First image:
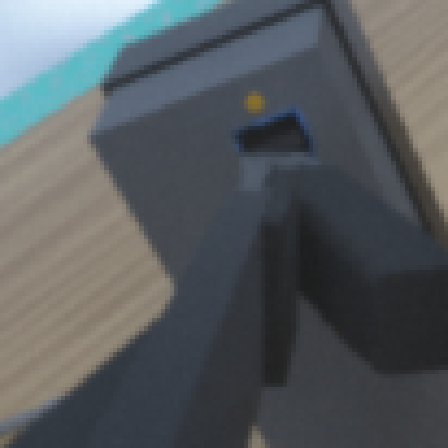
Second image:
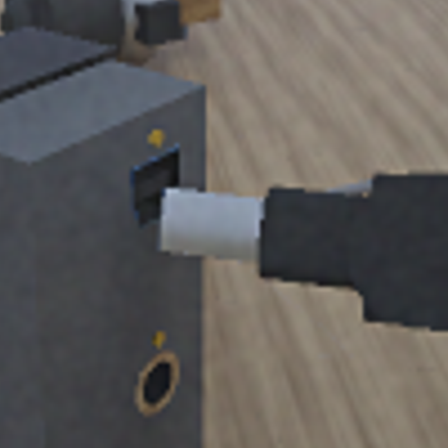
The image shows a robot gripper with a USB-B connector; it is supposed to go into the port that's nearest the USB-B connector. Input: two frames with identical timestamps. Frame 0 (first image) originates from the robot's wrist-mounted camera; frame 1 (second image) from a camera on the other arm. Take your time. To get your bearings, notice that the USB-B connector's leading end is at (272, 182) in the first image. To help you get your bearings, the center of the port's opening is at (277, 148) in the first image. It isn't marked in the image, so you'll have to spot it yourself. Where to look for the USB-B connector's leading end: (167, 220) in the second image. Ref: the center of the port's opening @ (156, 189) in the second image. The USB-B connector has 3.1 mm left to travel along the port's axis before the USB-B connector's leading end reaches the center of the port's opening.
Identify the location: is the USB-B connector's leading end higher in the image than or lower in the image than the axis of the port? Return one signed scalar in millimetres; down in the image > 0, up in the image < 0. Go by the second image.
3.2
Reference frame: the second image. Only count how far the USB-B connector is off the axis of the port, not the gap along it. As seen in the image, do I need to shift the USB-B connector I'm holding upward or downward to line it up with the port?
upward
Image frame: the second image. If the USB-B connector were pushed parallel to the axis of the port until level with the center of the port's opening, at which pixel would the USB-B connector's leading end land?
(147, 213)
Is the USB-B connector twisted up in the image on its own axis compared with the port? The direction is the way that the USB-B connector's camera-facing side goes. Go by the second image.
Yes
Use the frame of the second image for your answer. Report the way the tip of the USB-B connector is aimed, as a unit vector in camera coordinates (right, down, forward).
[-0.98, -0.11, 0.18]
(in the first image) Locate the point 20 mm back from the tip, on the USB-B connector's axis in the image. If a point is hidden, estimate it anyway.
(325, 231)
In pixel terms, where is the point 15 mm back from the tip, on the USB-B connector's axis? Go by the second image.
(292, 236)
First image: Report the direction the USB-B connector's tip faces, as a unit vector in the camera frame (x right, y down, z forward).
[-0.37, -0.34, 0.87]
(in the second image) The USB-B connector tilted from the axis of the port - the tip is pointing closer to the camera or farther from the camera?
Closer
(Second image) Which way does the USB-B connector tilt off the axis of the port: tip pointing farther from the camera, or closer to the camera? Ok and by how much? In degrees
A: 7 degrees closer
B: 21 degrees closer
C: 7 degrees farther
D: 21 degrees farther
B
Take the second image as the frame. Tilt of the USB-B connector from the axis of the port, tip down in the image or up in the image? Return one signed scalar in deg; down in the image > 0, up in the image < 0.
11
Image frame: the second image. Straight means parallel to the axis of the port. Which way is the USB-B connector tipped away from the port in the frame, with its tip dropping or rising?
dropping
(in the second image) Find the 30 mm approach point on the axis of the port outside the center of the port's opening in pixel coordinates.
(372, 258)
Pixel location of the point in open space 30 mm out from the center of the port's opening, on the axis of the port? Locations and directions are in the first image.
(254, 268)
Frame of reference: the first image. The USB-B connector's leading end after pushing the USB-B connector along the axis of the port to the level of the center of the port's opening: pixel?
(274, 171)
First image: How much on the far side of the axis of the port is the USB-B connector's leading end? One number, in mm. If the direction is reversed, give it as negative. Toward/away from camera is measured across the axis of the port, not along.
3.2
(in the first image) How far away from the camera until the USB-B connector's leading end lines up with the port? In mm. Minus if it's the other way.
-3.2
